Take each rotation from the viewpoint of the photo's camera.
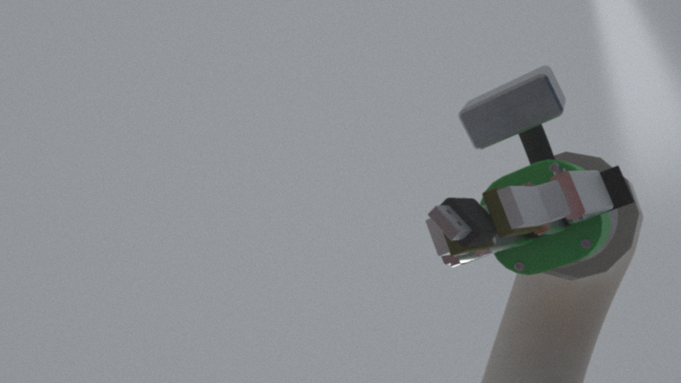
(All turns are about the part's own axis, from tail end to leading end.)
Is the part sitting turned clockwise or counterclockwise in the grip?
Counterclockwise

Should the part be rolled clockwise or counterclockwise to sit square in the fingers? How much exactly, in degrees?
23.2° clockwise
